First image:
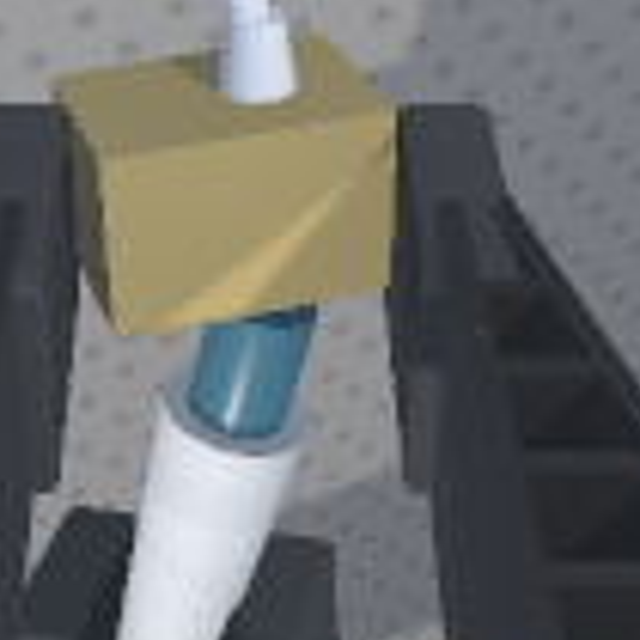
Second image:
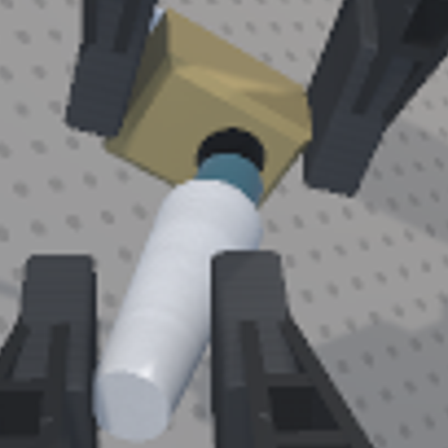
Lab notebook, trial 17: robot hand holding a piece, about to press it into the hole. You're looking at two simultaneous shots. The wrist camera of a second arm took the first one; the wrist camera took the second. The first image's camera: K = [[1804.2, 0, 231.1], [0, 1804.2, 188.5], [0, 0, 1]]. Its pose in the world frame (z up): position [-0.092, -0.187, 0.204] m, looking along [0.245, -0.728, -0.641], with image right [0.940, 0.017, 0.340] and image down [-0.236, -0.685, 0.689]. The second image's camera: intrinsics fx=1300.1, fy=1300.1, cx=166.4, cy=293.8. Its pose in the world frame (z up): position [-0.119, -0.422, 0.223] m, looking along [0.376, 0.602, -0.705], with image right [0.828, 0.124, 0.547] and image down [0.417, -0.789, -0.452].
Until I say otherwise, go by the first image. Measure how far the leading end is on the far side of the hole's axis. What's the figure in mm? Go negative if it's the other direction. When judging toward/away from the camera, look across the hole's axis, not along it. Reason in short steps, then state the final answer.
The first image: leading end at [267, 297], hole at [265, 267]
The second image: leading end at [230, 182], hole at [230, 159]
Let g be the gap along the axis, d the offset away from the first image's camera, and s the offset to the right in the first image
s ≈ 0.1 mm
In the first image it looks 2.6 mm out along the axis: 0.87 g - 0.5 d = 2.6
In the second image it looks 3.0 mm out along the axis: 0.49 g + 0.81 d + 0.34 s = 3.0
Solving: g = 3.8 mm, d = 1.4 mm
Answer: 1.4

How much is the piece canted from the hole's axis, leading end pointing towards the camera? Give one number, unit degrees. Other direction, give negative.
3

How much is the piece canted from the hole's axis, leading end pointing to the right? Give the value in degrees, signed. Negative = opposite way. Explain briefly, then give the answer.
Leading end at [267, 297]
30 mm back along its center line: [193, 558]
If it were straight, that would be at [279, 575]
The difference has a component of 85.7 px to the left
At about 10.74 px/mm, that's 85.7 / 10.74 = 8.0 mm
Its tail end leans asin(8.0 / 30) = 15° that way, so its leading end points to the right
Answer: 15

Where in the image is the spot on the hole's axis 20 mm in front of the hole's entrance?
[273, 463]

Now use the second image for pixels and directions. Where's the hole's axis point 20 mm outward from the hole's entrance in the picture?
[240, 238]

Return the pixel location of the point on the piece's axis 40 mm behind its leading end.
[151, 354]

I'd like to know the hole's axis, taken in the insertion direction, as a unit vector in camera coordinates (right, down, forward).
[-0.02, -0.57, 0.82]

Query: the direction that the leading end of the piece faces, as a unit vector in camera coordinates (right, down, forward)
[0.25, -0.54, 0.81]

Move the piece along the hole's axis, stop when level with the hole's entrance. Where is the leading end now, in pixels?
[228, 168]

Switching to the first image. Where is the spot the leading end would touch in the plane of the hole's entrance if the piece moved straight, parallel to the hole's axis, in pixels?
[266, 259]
